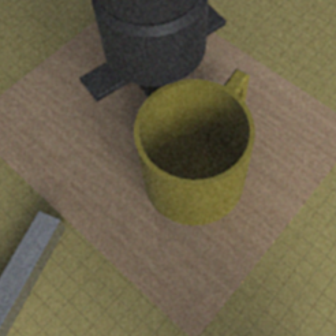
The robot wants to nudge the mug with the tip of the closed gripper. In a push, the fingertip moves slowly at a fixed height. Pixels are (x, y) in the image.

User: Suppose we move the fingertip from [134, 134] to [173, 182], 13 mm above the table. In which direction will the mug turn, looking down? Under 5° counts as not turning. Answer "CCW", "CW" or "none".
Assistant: CCW
